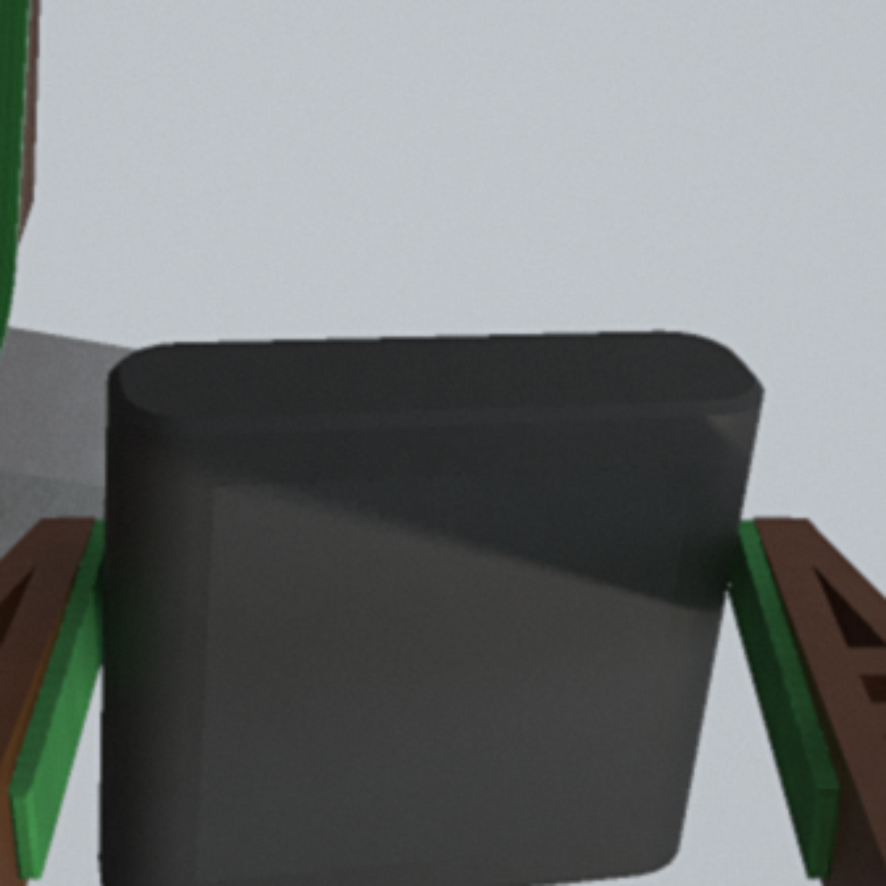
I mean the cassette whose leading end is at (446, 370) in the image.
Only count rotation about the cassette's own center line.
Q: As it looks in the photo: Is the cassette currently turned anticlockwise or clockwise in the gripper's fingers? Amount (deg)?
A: Anticlockwise, 14°
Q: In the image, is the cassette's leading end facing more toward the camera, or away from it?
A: Toward
